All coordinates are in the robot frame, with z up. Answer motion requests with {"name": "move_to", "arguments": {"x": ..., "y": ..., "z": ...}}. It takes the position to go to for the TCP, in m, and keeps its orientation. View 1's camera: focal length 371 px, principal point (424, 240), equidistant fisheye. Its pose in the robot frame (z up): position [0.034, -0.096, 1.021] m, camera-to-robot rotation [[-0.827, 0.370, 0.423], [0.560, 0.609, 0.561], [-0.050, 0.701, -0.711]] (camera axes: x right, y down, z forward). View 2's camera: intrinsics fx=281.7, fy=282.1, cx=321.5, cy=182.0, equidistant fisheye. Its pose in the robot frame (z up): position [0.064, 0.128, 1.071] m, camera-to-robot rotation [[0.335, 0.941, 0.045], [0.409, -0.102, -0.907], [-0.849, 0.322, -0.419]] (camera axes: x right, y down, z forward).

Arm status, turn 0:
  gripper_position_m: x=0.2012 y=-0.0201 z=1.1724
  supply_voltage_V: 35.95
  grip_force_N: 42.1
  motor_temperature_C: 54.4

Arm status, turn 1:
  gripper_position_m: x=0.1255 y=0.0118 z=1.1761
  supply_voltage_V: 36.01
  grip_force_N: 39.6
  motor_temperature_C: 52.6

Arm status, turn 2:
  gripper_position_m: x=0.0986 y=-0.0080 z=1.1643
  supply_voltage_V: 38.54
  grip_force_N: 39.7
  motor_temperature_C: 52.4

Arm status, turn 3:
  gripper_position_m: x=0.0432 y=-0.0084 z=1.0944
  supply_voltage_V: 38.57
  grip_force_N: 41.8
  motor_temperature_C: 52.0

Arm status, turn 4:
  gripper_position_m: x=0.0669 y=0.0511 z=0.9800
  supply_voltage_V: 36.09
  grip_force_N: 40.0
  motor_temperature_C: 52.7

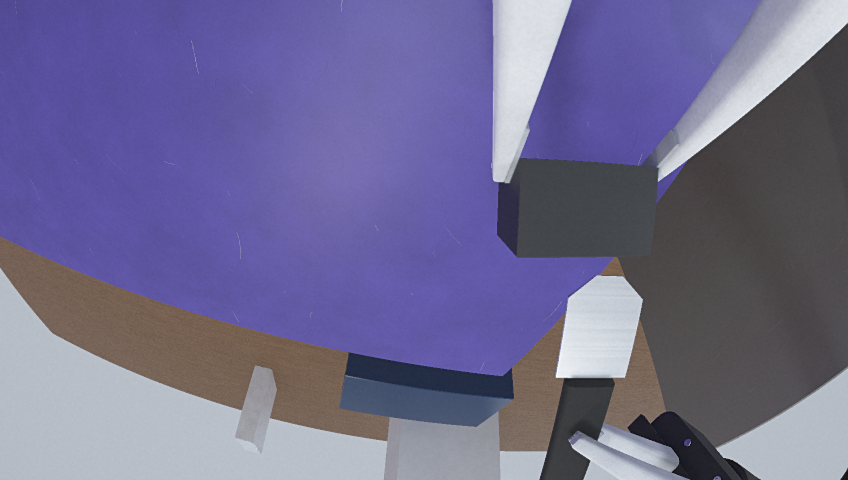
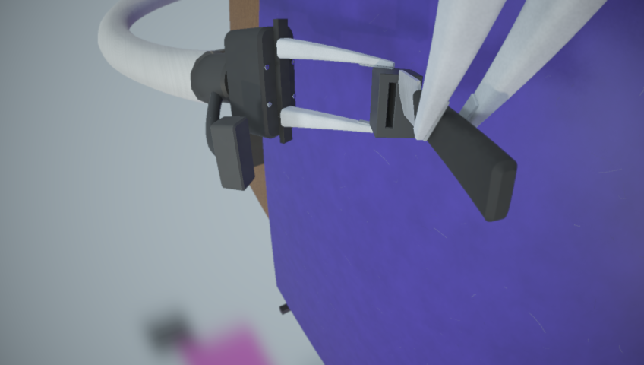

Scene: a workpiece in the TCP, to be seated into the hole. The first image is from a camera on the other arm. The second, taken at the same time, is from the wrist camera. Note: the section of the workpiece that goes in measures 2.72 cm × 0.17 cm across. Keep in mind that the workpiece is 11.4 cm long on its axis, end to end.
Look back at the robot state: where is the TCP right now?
x=0.0669 y=0.0511 z=0.9800
